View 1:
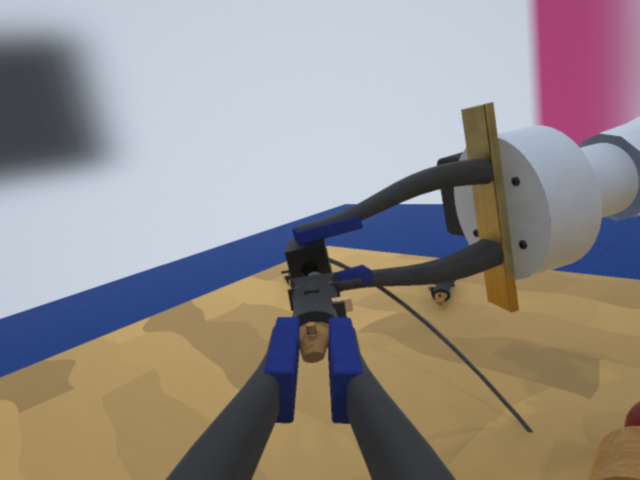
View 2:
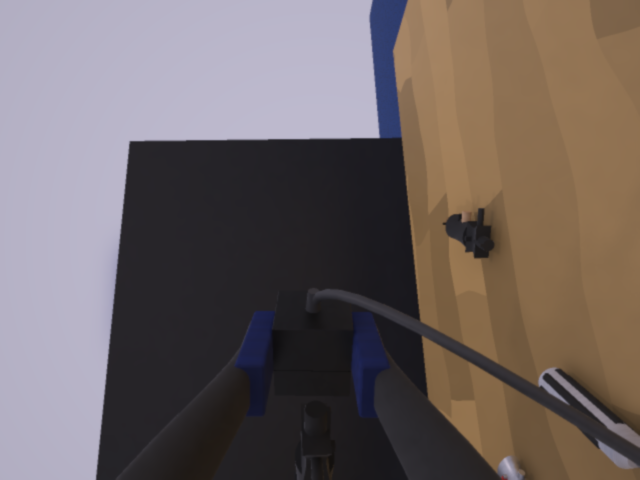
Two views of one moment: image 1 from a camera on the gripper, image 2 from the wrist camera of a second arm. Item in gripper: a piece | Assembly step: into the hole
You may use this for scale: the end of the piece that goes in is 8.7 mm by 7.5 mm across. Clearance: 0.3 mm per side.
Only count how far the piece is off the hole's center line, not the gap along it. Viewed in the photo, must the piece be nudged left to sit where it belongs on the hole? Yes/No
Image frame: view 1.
Yes

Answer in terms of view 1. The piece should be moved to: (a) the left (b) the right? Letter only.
a

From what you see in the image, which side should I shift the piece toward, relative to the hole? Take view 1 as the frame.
The left
